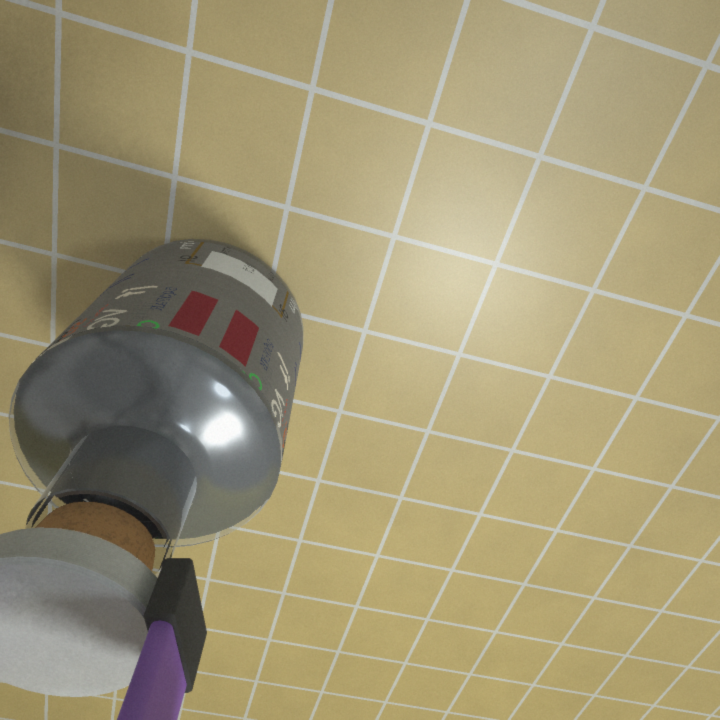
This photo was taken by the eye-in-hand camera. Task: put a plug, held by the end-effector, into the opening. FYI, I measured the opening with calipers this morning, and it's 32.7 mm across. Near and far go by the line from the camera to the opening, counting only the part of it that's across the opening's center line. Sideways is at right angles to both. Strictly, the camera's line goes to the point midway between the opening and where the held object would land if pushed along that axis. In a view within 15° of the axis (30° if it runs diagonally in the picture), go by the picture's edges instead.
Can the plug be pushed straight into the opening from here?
Yes. It's lined up and straight, so guide it straight in.
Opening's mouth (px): (99,543)
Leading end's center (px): (98,544)
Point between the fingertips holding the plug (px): (75,596)
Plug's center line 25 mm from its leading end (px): (51,634)
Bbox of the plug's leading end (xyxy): [40, 501, 155, 582]
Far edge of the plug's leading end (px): (81,577)
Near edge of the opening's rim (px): (121,501)
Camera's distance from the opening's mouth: 16.4 cm
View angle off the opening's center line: 51°
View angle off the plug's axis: 51°
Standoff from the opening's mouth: 0.0002 m
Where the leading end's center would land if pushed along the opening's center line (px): (98,543)
